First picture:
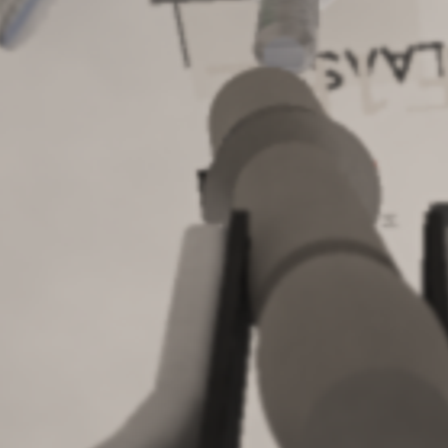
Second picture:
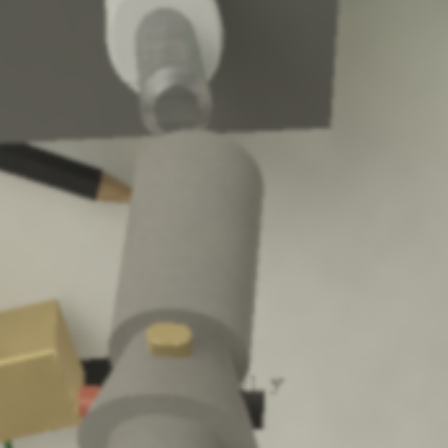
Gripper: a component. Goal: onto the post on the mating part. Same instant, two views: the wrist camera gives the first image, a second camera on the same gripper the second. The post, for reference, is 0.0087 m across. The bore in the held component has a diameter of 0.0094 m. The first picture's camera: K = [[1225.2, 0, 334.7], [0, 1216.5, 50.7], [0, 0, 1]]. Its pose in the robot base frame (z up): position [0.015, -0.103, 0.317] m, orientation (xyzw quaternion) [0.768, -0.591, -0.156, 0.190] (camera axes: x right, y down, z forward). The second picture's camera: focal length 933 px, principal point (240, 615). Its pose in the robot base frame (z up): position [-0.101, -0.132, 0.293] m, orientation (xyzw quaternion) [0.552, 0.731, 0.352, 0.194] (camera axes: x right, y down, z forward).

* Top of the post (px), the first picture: (284, 55)
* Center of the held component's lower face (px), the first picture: (265, 122)
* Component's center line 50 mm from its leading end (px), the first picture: (311, 251)
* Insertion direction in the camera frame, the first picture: [0.01, -0.48, 0.88]
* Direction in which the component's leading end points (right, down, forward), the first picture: [-0.13, -0.15, 0.98]
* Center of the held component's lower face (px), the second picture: (199, 184)
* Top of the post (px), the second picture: (177, 110)
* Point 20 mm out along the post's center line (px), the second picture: (188, 179)
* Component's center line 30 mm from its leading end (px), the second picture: (172, 413)
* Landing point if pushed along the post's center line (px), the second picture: (187, 120)
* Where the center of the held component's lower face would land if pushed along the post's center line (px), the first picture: (274, 49)
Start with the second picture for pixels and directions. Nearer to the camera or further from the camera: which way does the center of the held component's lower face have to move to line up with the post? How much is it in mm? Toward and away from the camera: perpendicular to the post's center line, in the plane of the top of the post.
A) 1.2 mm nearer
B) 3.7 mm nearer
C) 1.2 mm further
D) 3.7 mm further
A
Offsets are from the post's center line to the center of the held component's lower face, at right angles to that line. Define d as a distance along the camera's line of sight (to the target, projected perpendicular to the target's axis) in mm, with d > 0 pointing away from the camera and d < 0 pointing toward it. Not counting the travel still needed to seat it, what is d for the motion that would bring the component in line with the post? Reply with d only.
-1.2
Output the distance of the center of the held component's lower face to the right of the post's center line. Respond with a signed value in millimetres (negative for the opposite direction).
1.1
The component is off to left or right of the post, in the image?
Right
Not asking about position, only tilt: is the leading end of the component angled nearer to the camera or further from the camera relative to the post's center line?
Nearer
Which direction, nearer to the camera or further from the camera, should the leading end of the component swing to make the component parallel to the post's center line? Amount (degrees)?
Further, 18°
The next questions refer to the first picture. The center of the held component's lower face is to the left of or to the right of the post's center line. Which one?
Left
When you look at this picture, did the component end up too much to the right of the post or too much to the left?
left
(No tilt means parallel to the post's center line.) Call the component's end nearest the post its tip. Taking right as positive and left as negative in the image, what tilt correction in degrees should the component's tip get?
6°
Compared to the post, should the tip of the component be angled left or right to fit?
Right.
